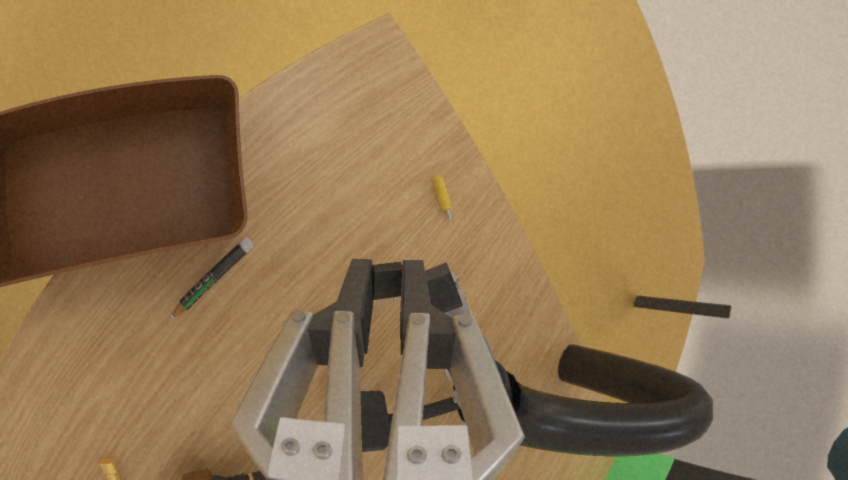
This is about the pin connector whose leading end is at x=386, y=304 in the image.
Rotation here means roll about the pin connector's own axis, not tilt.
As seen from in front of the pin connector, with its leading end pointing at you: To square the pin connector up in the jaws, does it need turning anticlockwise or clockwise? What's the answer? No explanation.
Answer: Anticlockwise
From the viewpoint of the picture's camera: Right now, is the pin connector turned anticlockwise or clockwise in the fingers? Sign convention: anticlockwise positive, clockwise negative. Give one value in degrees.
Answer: 16
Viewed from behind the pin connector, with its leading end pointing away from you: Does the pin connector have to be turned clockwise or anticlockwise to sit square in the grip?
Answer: Clockwise
